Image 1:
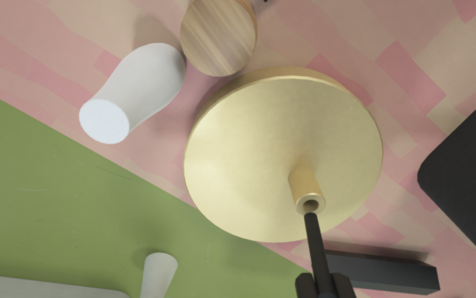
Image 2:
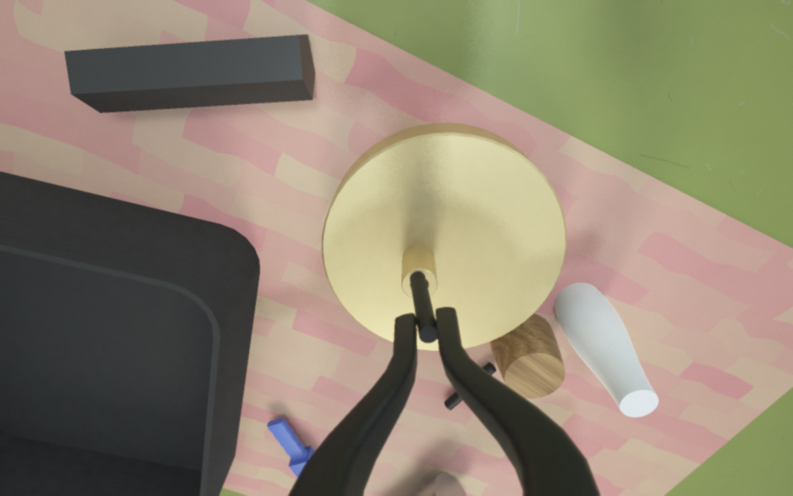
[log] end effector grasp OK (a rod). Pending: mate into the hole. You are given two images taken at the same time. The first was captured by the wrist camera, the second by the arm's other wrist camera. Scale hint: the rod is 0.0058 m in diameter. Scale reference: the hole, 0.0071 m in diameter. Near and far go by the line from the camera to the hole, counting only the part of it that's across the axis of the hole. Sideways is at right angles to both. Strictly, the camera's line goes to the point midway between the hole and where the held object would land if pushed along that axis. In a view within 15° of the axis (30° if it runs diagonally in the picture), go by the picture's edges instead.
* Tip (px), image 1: [310, 217]
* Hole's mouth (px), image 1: [310, 205]
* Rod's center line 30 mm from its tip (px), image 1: [323, 282]
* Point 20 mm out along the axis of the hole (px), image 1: [323, 242]
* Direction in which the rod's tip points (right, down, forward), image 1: [0.08, -0.53, 0.84]
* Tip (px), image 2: [417, 278]
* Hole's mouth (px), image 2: [419, 284]
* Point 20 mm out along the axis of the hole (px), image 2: [420, 316]
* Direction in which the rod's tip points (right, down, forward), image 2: [-0.05, -0.40, 0.92]
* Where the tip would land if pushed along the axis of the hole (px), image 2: [417, 275]
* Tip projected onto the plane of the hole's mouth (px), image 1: [309, 213]

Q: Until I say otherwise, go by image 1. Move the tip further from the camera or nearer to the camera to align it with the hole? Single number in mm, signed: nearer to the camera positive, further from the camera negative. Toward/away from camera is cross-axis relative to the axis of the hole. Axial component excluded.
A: 4.0

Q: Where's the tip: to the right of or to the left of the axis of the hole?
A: Left

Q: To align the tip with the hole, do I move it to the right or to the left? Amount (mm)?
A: Right, 1.7 mm

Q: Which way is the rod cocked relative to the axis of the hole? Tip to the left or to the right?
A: Right

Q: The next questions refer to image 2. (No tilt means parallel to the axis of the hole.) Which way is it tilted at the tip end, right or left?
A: left

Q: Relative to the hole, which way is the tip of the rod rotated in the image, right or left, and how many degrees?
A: Left, 4 degrees

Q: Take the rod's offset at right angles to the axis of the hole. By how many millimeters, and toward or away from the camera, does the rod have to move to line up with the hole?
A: 4.3 mm away from the camera.

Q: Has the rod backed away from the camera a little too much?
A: No
